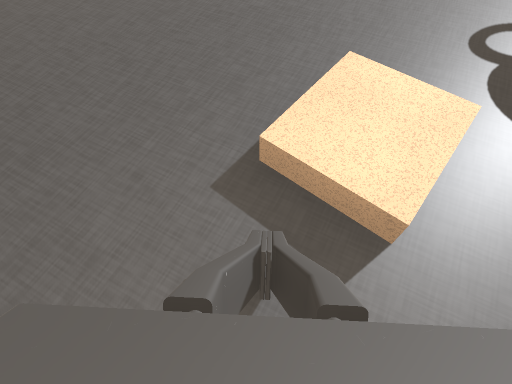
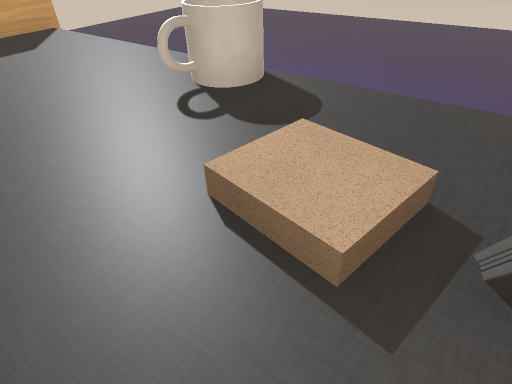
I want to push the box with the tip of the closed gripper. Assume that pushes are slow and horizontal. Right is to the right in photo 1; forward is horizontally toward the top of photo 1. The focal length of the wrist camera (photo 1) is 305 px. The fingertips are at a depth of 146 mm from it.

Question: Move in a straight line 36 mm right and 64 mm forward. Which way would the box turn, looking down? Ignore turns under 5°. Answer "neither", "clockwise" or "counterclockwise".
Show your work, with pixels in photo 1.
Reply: The push goes from (266, 251) to (325, 148).
In photo 1, it goes mostly up.
The center of mass is at (367, 133).
The push's line passes left of the center of mass.
Pushing up, left of the center of mass, turns it clockwise.
Answer: clockwise

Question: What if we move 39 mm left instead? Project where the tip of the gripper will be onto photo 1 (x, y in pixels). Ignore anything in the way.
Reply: (185, 252)
